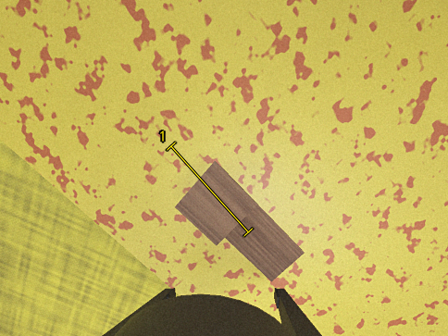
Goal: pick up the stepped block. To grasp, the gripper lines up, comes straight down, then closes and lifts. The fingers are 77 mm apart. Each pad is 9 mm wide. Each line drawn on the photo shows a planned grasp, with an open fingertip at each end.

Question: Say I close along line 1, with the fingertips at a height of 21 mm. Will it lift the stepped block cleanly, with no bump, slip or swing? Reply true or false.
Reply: true
